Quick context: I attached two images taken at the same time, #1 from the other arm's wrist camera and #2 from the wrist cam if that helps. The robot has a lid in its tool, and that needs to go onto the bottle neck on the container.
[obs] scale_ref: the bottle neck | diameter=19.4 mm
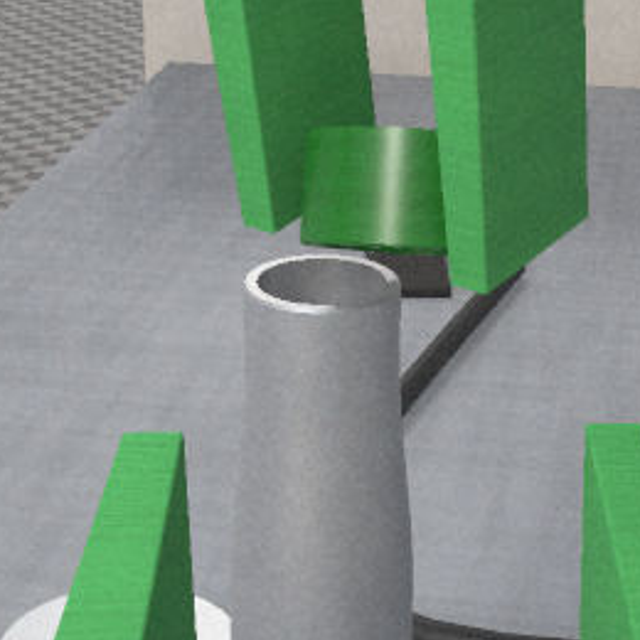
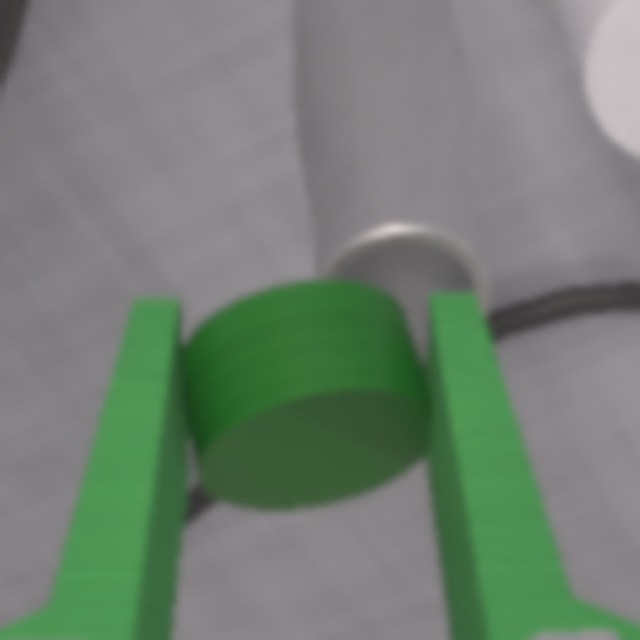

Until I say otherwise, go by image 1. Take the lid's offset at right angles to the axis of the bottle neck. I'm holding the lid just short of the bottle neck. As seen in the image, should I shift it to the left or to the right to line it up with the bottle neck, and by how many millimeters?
To the left, 10.2 mm
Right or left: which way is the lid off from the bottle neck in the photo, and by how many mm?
Right, 10.2 mm
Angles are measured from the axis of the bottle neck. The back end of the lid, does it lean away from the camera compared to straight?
Yes
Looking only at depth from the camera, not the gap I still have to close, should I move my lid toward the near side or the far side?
Toward the far side.
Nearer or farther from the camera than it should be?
nearer
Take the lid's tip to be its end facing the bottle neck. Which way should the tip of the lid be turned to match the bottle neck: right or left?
Right
